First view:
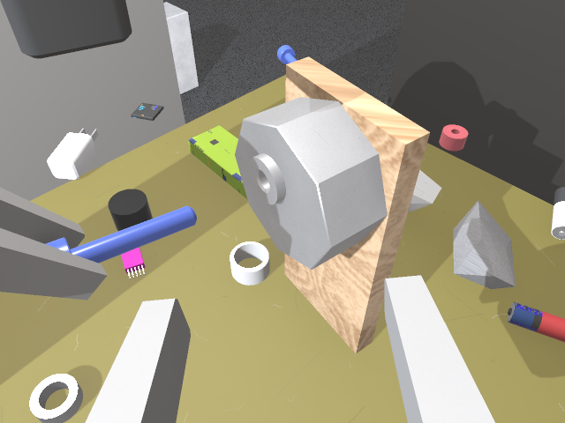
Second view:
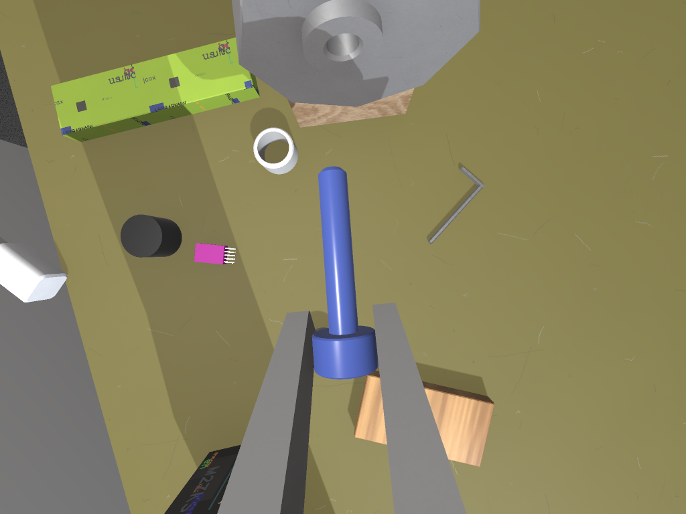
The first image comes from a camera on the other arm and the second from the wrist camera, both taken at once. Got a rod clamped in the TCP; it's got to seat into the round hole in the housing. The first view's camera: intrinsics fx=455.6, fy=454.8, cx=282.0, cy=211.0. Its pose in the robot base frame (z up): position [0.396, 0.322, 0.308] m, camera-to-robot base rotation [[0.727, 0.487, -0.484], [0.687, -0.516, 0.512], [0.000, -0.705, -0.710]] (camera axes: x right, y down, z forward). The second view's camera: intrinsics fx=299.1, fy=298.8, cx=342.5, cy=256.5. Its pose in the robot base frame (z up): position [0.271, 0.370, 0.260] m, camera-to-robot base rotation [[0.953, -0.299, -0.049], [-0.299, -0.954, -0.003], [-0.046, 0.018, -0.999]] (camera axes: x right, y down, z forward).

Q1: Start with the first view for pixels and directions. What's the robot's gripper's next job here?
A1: Swing the rod's rear end 3.6° toward the bottom of the picture, pivoting on its tip. Shift the rod 0.5 mm toward the top of the picture and 11.4 mm to the near side. Then slide it straight in.
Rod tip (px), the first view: (193, 214)
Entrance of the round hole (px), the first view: (262, 181)
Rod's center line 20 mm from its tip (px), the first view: (150, 231)
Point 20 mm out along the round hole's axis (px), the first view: (223, 199)
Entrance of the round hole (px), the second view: (343, 48)
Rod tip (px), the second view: (332, 169)
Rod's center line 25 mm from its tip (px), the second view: (337, 247)
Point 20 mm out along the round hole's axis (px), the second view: (350, 117)
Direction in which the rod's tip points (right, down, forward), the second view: [-0.07, -1.00, 0.04]
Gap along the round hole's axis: 31.8 mm
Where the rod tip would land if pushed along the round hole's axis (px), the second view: (321, 69)
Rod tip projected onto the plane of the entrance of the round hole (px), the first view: (254, 186)
